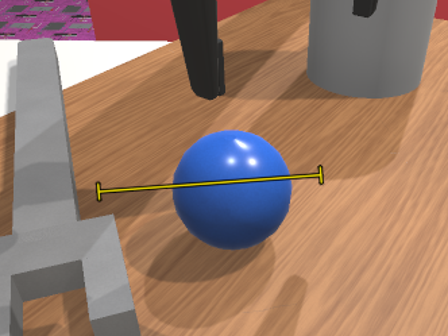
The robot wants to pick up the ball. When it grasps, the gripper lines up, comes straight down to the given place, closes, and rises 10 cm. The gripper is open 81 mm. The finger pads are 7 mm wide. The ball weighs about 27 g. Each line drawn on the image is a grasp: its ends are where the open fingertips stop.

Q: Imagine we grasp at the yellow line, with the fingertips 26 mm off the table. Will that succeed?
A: Yes
